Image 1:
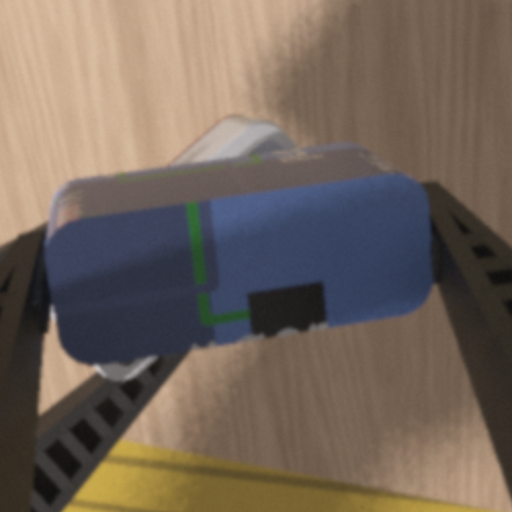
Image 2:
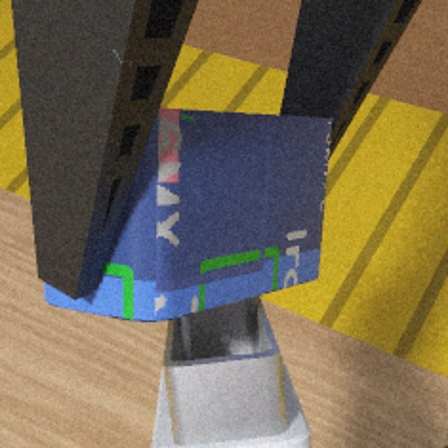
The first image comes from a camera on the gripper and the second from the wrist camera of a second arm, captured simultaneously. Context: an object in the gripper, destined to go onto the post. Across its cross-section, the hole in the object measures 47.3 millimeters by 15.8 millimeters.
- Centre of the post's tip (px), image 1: (192, 260)
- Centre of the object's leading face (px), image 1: (219, 221)
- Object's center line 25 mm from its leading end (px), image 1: (246, 268)
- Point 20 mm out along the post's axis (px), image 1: (196, 283)
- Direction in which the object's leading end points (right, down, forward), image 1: [-0.16, -0.20, 0.97]
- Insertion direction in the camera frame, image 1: [-0.07, -0.07, 1.00]
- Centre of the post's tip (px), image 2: (217, 323)
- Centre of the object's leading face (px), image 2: (196, 288)
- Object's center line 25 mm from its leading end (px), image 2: (202, 113)
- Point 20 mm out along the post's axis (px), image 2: (200, 182)
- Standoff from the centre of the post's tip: 4 mm
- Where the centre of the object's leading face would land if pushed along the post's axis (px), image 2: (199, 315)
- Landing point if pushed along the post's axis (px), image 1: (218, 218)

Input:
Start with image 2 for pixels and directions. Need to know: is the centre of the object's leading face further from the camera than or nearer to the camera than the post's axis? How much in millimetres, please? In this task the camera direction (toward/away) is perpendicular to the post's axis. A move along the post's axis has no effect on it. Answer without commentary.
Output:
Further, 8 mm

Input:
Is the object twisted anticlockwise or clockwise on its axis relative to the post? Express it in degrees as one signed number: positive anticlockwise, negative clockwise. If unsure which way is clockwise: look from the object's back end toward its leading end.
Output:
-33

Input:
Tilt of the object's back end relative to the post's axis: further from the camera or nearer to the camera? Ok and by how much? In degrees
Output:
Nearer, 1 deg

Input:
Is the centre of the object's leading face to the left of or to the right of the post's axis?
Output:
Left

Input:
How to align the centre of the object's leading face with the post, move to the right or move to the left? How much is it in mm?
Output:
Right, 3 mm
